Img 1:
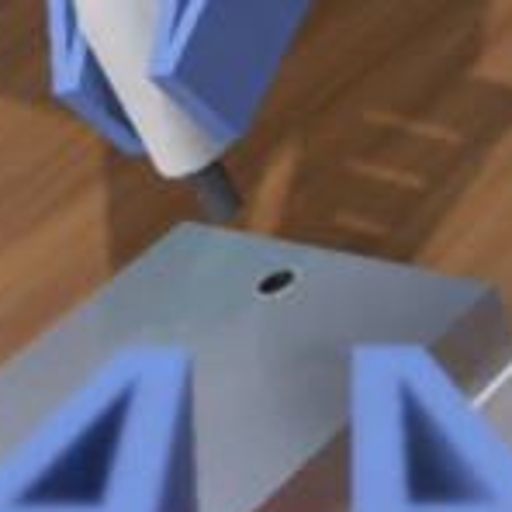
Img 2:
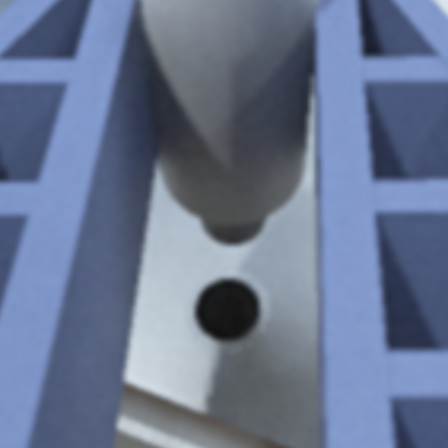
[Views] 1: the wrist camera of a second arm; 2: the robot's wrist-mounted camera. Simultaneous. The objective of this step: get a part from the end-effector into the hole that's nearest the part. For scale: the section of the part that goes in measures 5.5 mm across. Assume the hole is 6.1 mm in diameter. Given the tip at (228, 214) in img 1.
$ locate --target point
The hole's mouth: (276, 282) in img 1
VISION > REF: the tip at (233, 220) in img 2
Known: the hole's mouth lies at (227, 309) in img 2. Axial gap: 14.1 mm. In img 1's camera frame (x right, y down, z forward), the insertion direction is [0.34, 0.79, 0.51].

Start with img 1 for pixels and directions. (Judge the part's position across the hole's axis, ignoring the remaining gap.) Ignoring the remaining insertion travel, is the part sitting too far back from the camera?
No.
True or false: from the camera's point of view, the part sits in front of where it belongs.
True
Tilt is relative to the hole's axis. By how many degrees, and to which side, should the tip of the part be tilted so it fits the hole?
3° to the left
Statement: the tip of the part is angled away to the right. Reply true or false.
true
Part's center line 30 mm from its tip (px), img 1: (134, 38)
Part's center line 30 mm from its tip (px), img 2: (231, 20)
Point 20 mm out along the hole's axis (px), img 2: (216, 216)
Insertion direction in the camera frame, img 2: [-0.01, 0.59, 0.81]
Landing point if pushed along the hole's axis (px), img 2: (239, 284)
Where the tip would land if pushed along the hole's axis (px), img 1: (264, 292)
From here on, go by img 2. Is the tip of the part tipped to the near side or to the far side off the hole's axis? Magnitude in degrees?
Near side, 1 degree
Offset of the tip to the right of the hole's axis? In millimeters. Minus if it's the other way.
1.3
